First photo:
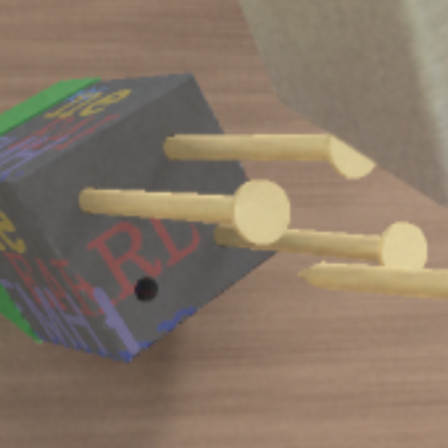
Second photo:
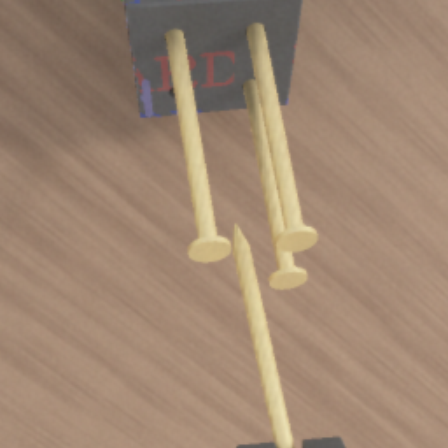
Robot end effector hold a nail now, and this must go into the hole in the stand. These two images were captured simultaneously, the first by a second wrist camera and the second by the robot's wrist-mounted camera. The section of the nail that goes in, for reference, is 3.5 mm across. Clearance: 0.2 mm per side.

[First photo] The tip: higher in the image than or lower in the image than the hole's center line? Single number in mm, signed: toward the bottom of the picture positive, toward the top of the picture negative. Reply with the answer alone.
-6
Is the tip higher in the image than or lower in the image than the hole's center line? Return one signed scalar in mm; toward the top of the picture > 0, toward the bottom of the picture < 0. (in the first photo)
6
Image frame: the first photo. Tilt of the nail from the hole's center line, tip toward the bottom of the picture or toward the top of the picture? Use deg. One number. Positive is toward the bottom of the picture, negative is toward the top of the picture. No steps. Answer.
2
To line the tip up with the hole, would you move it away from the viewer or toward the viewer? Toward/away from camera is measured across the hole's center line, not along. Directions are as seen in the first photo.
toward
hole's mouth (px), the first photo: [146, 289]
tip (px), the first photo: [299, 274]
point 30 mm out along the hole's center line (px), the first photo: [250, 307]
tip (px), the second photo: [235, 224]
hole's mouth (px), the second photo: [177, 92]
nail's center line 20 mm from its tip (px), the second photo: [255, 313]
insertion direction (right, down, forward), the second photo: [-0.17, -0.95, 0.26]
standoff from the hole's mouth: 33 mm
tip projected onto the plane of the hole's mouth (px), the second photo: [211, 86]
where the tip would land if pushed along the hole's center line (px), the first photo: [179, 258]
